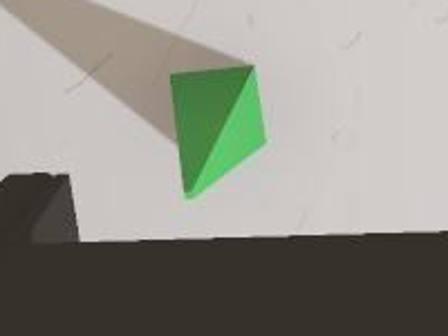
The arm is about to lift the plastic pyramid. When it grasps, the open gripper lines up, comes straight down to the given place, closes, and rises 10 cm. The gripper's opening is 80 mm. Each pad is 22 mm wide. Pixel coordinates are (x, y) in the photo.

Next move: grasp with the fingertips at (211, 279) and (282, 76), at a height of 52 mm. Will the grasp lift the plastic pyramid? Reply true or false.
false
